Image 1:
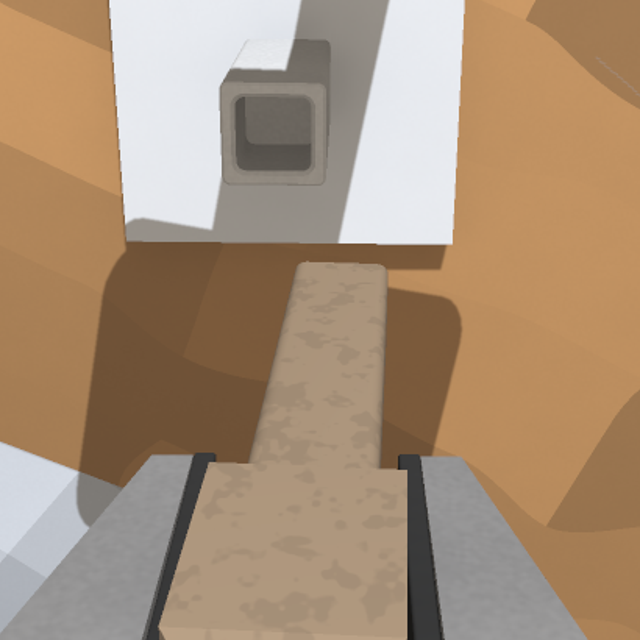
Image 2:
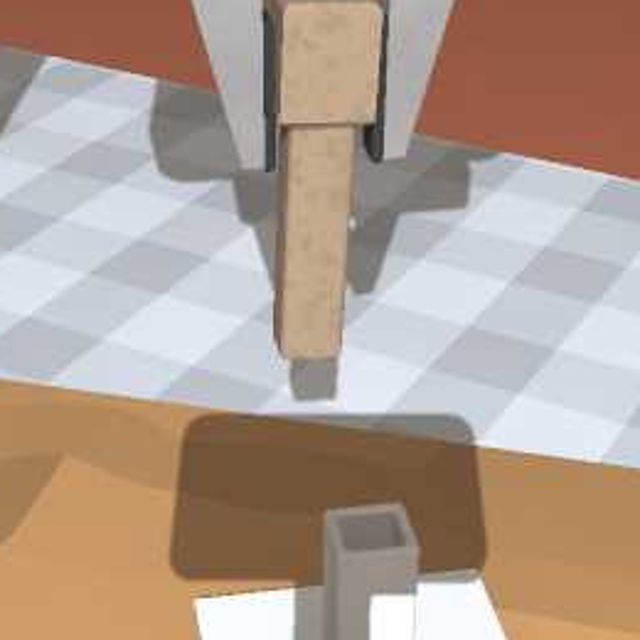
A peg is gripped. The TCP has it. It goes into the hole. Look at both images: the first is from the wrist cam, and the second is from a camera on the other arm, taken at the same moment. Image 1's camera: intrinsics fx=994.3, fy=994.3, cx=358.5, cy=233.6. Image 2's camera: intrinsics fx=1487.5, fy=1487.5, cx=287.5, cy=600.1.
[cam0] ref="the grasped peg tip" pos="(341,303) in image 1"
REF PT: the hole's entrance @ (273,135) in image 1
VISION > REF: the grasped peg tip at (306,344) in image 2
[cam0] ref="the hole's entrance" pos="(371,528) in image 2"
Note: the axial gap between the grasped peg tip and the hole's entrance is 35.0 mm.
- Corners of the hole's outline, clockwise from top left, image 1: (233,97), (311,98), (311,172), (236,171)
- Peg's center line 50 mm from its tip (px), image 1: (301,597)
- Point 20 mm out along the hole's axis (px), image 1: (262,173)
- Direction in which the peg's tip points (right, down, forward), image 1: [0.05, -0.39, 0.92]
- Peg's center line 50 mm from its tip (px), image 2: (320,70)
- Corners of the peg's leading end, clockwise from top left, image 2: (271,332), (330,329), (342,357), (281,360)
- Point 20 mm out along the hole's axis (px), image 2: (374,442)
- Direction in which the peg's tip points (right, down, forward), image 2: [-0.04, 0.80, 0.60]
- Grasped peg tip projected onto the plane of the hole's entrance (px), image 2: (306,498)
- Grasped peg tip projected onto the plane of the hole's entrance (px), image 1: (342,211)
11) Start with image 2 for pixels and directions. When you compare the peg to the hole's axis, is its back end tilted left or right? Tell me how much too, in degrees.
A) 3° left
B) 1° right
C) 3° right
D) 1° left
C
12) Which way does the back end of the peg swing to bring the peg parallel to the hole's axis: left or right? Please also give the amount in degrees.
Left, 3°
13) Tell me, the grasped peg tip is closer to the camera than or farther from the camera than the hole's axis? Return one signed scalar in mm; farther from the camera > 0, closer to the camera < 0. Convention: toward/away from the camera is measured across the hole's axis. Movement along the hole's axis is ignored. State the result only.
9.7
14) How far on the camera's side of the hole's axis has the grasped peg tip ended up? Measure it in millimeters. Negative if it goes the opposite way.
-9.7
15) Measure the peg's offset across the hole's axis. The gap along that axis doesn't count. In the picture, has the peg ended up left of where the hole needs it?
Yes
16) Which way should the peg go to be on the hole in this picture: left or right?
right
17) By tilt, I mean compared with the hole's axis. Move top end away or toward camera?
toward
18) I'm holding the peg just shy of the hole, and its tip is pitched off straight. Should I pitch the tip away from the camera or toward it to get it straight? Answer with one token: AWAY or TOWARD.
AWAY
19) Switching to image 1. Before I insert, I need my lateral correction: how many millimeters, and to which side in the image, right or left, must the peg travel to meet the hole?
12.1 mm, left
